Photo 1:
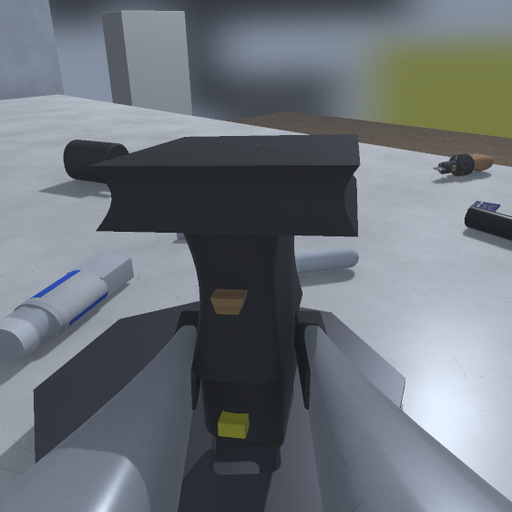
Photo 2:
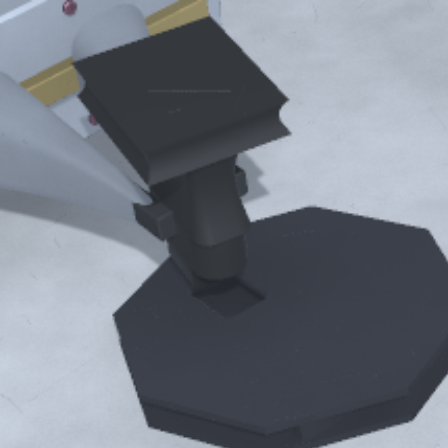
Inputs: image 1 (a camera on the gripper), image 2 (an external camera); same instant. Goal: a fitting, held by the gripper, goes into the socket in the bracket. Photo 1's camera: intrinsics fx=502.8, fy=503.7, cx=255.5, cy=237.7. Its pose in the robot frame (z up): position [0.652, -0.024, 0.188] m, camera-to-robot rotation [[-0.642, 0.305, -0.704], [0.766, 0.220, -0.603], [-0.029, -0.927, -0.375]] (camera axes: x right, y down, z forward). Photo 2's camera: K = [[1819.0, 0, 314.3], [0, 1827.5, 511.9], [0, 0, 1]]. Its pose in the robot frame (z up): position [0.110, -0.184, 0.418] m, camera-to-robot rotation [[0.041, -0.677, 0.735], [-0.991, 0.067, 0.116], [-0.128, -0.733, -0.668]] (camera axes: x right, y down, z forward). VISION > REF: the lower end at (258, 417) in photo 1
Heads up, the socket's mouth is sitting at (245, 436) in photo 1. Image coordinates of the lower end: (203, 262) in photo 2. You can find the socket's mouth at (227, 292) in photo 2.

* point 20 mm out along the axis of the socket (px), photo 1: (242, 373)
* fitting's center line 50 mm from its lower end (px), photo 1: (251, 220)
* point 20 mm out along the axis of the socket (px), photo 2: (216, 238)
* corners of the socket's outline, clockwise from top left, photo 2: (186, 289), (226, 266), (268, 294), (228, 318)
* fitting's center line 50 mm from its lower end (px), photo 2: (184, 127)
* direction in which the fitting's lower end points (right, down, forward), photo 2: [0.07, 0.69, 0.73]
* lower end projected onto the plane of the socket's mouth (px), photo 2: (209, 290)
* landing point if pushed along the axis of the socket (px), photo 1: (259, 450)
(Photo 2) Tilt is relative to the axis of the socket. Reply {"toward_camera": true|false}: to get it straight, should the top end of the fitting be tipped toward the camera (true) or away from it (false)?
{"toward_camera": false}
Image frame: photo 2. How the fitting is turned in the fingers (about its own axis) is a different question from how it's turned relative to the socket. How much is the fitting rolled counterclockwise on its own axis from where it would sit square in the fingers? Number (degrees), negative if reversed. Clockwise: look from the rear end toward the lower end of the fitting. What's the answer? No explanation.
-11
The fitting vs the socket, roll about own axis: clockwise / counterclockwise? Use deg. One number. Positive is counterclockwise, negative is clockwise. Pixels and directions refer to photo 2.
-11
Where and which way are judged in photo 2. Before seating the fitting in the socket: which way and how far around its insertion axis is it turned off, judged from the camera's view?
clockwise 11°
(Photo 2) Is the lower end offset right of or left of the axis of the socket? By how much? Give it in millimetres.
left, 5 mm
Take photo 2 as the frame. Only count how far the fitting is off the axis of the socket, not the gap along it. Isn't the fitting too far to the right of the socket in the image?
No
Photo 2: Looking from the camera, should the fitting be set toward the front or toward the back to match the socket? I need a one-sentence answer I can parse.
It should be set toward the front.
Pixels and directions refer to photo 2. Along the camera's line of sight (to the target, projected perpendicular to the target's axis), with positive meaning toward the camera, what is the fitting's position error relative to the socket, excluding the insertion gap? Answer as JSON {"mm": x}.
{"mm": -3}
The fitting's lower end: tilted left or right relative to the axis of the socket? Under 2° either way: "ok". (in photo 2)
left
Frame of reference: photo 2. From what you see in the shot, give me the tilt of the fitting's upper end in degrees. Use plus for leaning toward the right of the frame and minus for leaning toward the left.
3°
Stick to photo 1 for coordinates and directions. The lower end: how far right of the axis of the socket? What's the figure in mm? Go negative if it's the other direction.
3
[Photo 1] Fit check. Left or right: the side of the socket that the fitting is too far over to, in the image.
Right
